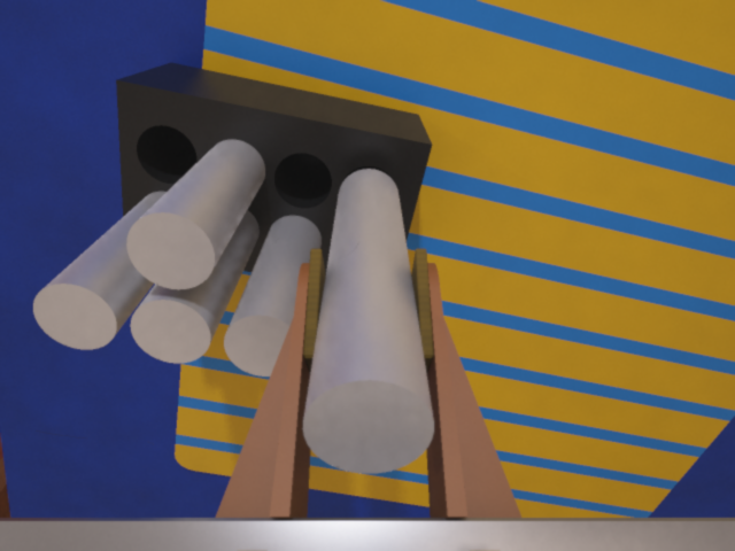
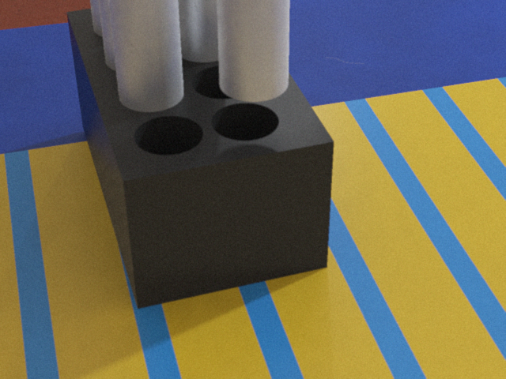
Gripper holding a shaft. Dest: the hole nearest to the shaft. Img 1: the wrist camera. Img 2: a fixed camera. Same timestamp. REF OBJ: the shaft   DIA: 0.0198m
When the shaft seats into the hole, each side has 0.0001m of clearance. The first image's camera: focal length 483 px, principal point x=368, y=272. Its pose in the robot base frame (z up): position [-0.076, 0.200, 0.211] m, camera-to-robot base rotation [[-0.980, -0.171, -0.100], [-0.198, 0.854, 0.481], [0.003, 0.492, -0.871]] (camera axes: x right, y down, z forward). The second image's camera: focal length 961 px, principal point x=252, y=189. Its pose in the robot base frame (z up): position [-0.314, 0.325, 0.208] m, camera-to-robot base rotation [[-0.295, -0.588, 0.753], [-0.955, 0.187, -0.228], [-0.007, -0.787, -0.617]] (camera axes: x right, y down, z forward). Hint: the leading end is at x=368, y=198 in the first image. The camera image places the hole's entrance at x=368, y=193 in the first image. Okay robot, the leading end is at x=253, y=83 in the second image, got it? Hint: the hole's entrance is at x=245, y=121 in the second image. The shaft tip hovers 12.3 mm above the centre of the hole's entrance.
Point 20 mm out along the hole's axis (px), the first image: x=368, y=216
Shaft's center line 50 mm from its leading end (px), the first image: x=368, y=273
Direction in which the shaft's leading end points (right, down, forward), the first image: [0.00, -0.49, 0.87]
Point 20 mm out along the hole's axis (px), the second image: x=244, y=62
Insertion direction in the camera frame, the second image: [0.01, 0.79, 0.62]
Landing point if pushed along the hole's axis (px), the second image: x=254, y=118
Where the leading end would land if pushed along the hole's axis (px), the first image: x=368, y=185
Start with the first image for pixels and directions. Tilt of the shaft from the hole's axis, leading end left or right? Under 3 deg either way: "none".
none
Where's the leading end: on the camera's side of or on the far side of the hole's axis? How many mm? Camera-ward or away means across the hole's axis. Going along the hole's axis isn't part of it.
Camera's side, 3 mm
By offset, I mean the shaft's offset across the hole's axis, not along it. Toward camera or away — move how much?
3 mm away from the camera.
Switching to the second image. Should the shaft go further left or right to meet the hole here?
left
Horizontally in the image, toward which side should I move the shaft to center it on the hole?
The left.
